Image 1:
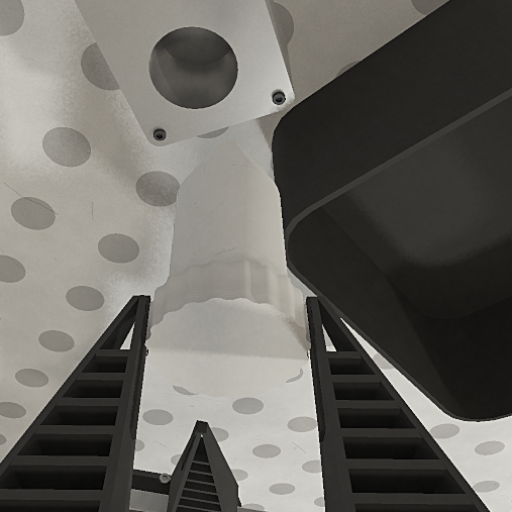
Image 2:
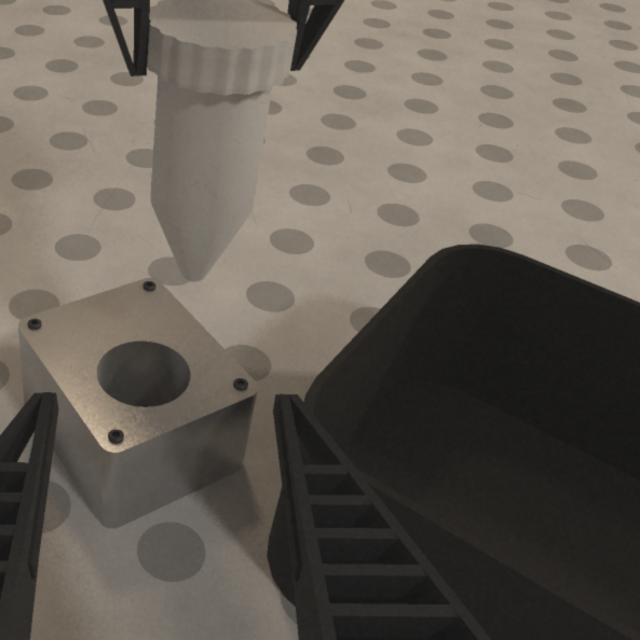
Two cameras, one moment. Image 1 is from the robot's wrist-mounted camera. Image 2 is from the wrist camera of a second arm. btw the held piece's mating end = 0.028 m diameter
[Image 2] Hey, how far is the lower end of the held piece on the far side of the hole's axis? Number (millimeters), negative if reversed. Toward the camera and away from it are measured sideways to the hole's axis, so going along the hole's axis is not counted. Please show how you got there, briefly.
Image 2: tip at (193, 274), hole at (143, 372)
Image 1: tip at (228, 149), hole at (193, 69)
Let g be the gap along the axis, d the offset away from image 2's camera, and s the offset to the right in image 2
s ≈ 12.8 mm
In image 2 it looks 29.5 mm out along the axis: 0.71 g + 0.7 d - 0.02 s = 29.5
In image 1 it looks 21.7 mm out along the axis: 0.47 g - 0.87 d + 0.13 s = 21.7
Solving: g = 42.2 mm, d = -0.3 mm
Answer: -0.3
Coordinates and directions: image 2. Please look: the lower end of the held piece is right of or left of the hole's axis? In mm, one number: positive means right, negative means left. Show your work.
Tip at (193, 274), hole at (143, 372)
Gap along the axis ≈ 42.1 mm
Pushed straight in, it lands at (182, 376)
Its miss has a component of 39.0 px right
Scale that way ≈ 3.05 px/mm
Offset = 39.0 / 3.05 = 12.8 mm
Answer: +12.8
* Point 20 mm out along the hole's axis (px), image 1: (190, 99)
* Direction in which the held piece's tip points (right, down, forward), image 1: [0.01, -0.69, 0.73]
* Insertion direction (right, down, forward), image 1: [0.01, -0.69, 0.73]
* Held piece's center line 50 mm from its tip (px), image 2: (211, 116)
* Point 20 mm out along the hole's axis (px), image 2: (146, 326)
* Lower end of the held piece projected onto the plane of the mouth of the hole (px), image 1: (228, 79)
